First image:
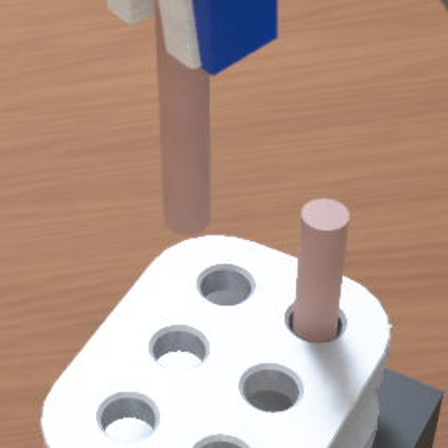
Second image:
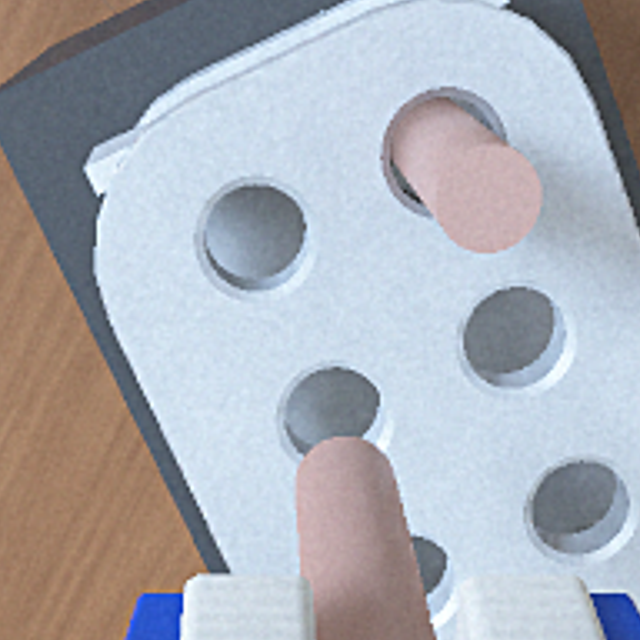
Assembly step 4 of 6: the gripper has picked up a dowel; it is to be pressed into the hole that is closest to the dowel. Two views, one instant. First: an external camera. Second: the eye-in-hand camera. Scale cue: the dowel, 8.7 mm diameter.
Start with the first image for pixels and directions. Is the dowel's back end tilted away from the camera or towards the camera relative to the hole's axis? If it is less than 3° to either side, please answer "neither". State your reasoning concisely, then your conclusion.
Tip at (187, 219)
30 mm back along its center line: (183, 89)
If it were straight, that would be at (186, 91)
The difference has a component of 1.7 px away from the camera
At about 3.59 px/mm, that's 1.7 / 3.59 = 0.5 mm
Its back end leans asin(0.5 / 30) = 1° that way, so its tip points towards the camera
Answer: neither
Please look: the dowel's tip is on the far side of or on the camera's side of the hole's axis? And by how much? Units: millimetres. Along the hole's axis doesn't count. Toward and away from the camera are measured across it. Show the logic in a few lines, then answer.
The first image: tip at (187, 219), hole at (179, 347)
The second image: tip at (345, 485), hole at (335, 419)
Let g be the gap along the axis, d the offset away from the first image's camera, and s the offset to the right in the first image
s ≈ 1.9 mm
In the first image it looks 23.7 mm out along the axis: 0.65 g + 0.76 d = 23.7
In the second image it looks 5.6 mm out along the axis: 0.27 g - 0.75 d - 0.61 s = 5.6
Solving: g = 33.1 mm, d = 2.9 mm
Answer: Far side, 2.9 mm
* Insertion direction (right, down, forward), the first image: [0.12, 0.75, 0.65]
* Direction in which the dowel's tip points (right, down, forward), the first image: [0.14, 0.76, 0.64]
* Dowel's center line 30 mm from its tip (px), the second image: (366, 617)
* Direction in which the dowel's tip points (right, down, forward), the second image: [0.00, -0.41, 0.91]
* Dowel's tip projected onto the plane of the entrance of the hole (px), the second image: (322, 388)
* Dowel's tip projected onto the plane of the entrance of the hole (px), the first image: (188, 336)
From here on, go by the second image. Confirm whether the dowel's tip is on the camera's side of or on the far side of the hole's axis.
Camera's side
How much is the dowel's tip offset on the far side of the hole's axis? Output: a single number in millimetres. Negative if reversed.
-3.6
